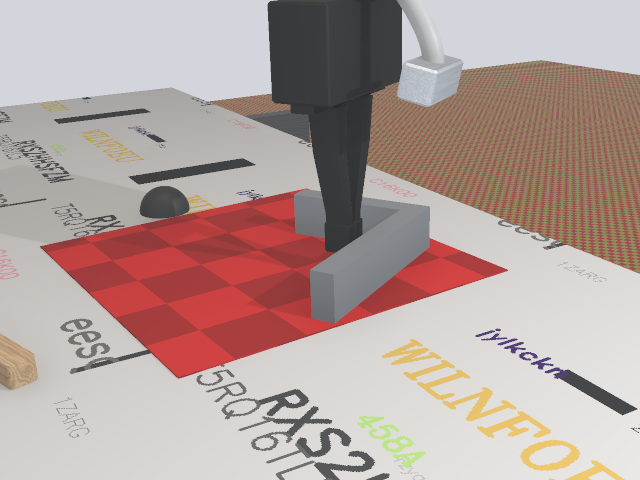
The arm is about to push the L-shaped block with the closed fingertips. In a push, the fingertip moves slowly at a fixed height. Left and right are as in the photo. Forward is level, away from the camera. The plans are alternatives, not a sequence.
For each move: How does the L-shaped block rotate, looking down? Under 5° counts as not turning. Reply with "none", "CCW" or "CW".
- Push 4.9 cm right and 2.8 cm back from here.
CCW
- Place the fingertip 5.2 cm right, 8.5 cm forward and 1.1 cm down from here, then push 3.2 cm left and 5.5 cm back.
none
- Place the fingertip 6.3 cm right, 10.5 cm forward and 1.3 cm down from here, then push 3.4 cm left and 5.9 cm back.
none
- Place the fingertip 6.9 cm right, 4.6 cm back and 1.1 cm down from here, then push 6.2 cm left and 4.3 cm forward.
CW
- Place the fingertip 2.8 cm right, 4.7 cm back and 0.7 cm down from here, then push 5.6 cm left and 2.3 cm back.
CW
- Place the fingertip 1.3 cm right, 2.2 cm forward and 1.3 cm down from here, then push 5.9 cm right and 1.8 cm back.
none
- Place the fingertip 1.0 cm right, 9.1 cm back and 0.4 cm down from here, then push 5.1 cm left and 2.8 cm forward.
CW
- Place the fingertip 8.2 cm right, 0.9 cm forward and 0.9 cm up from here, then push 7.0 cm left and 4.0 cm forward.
CCW
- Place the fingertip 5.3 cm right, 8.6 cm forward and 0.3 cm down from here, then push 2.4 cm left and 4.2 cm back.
none
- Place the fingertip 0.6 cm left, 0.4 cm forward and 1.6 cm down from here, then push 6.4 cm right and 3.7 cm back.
CCW
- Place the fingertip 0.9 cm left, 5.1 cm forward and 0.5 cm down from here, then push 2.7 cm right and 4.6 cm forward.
CW
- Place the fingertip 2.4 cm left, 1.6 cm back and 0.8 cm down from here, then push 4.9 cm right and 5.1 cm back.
CCW
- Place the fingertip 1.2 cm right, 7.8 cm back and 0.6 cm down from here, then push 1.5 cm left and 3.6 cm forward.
CW
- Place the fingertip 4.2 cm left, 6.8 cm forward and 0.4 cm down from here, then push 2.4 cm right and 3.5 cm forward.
CW
